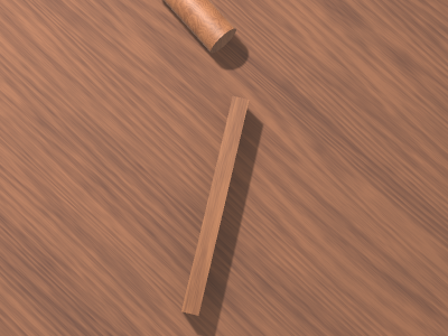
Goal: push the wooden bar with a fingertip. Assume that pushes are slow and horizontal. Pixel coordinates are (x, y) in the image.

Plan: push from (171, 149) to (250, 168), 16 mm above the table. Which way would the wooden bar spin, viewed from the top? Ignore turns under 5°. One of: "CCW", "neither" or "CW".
CW
